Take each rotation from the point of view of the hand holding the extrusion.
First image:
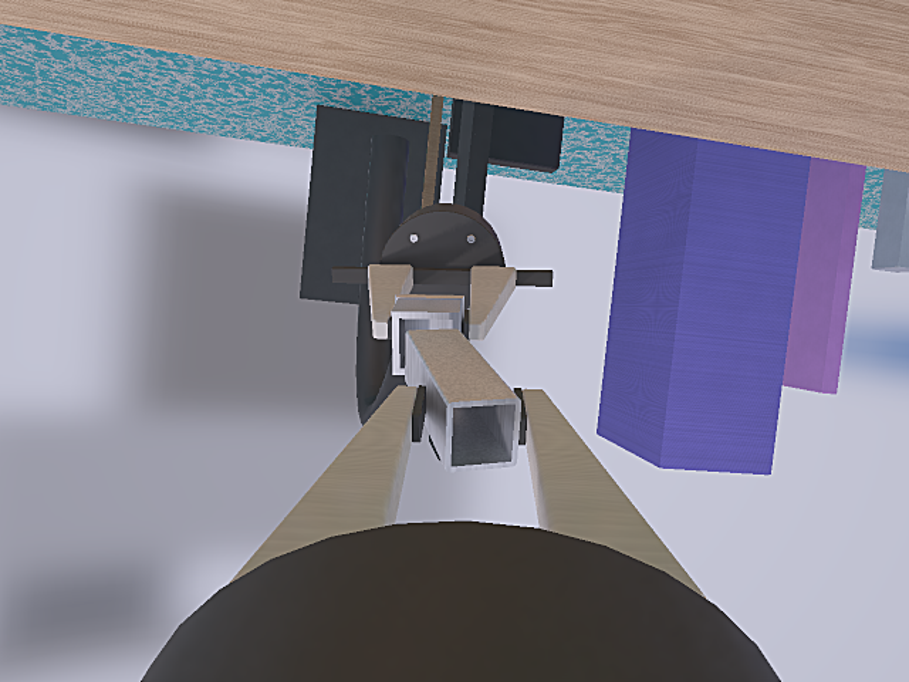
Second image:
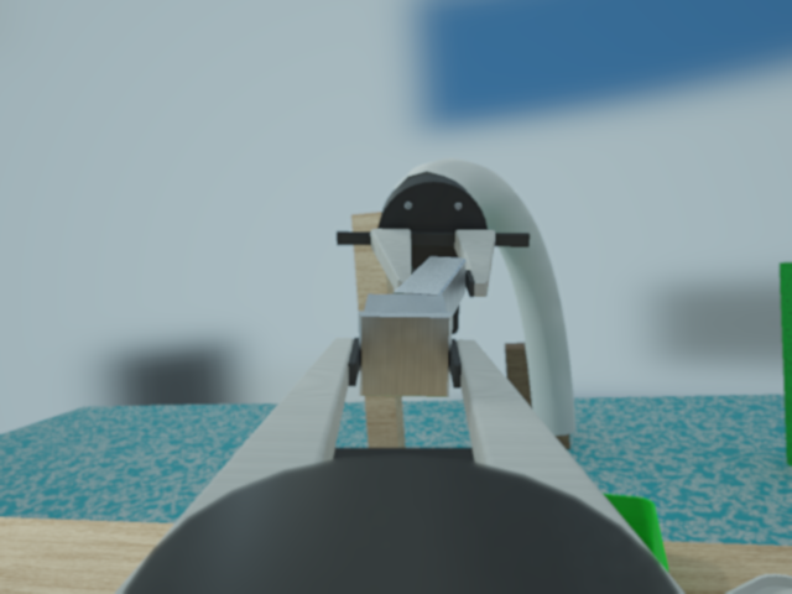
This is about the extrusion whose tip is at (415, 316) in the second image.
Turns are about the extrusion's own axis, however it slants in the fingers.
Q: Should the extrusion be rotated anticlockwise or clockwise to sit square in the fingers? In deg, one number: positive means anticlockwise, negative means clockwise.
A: 1

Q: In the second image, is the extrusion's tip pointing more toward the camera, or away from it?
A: toward
